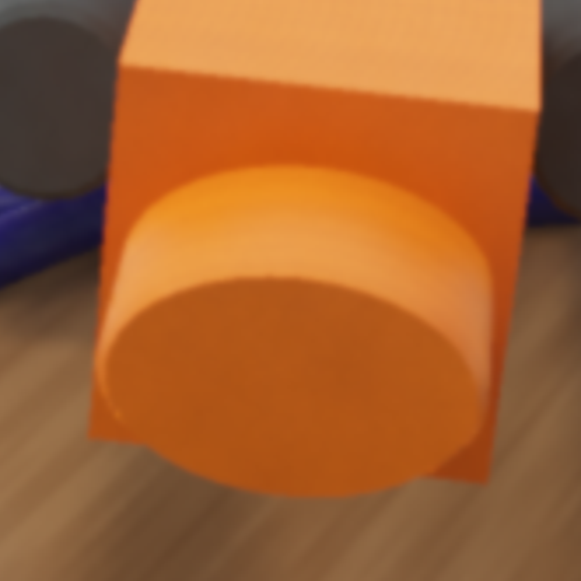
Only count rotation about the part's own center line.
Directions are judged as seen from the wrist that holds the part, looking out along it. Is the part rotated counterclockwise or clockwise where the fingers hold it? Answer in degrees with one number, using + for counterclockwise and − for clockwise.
4

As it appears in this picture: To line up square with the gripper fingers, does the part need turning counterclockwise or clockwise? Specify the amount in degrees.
Counterclockwise, 4°

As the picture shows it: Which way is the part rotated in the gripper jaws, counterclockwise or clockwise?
Clockwise

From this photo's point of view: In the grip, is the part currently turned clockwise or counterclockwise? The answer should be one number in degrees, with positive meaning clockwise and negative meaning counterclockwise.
4
